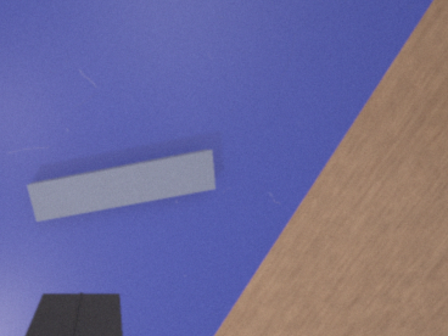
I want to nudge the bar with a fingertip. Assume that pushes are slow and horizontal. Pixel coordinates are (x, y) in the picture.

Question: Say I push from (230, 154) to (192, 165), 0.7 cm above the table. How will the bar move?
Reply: It slides along with almost no turn.
